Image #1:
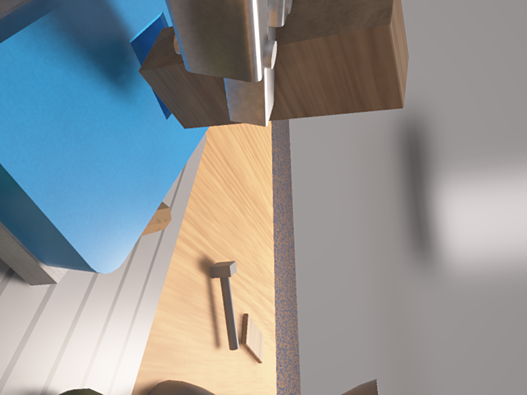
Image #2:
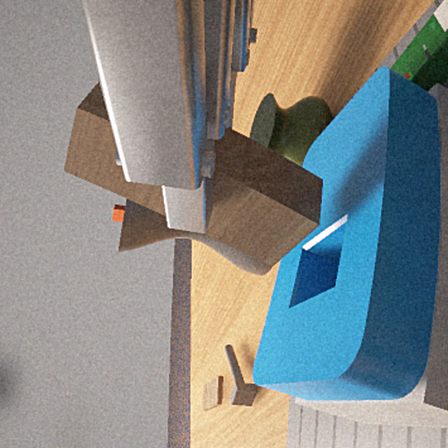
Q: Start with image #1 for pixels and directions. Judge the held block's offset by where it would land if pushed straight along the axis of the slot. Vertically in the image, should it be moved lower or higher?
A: Higher

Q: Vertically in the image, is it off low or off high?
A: Low

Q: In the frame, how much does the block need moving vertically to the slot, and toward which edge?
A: 4.5 mm, toward the top edge

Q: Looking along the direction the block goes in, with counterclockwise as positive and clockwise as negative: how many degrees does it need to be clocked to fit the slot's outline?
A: -13°

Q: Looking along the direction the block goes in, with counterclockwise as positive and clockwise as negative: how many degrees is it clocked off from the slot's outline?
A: 13°

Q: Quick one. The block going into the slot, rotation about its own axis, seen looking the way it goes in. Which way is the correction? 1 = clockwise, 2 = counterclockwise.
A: 1

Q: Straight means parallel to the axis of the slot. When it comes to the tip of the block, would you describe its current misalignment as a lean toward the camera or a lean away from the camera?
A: Away

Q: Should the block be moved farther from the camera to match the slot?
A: Yes

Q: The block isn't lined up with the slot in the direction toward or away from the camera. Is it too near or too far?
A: Too near

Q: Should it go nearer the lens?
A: No

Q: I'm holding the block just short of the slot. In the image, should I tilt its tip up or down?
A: Up
